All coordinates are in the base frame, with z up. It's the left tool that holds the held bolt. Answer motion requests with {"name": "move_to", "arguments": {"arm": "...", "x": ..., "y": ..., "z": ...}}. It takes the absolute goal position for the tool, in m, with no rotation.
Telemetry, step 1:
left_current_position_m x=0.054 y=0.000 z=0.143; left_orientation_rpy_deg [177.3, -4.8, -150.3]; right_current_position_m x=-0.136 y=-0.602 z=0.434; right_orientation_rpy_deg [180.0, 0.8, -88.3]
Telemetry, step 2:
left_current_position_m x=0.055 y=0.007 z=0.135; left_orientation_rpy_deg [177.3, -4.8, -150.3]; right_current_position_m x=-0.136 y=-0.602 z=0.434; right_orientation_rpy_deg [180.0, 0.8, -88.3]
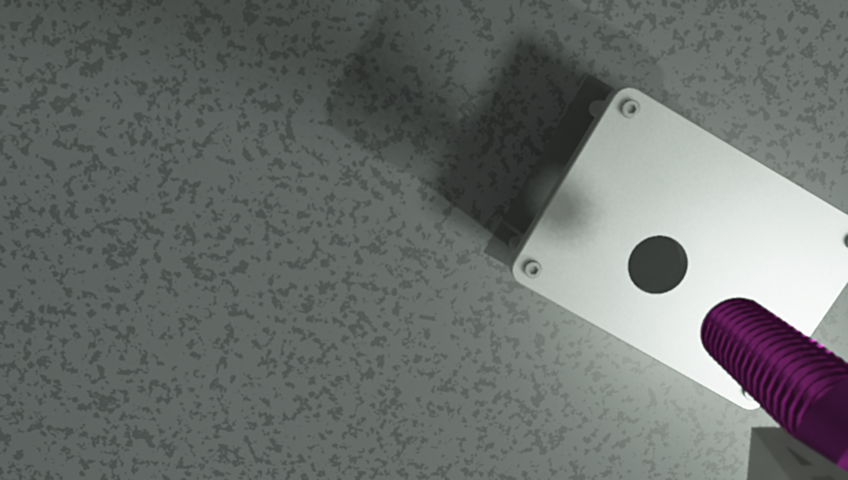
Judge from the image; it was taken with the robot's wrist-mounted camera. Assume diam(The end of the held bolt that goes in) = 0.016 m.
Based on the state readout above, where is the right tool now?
x=-0.136 y=-0.602 z=0.434
